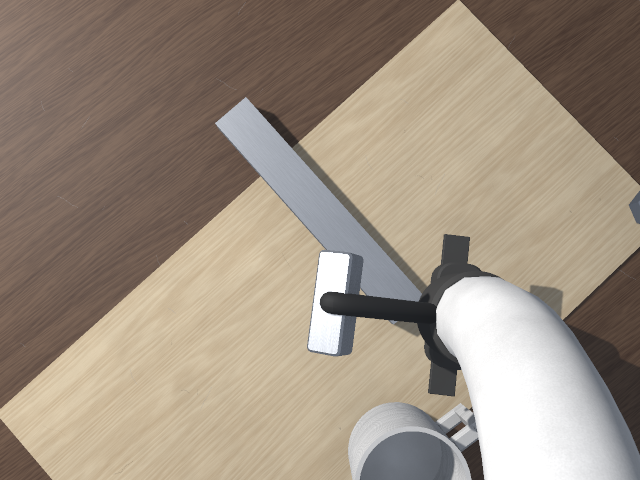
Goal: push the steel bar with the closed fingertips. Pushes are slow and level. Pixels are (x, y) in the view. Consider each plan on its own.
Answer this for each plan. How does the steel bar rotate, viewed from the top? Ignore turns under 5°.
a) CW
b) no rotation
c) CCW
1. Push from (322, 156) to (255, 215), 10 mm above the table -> c
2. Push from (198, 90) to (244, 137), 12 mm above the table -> b
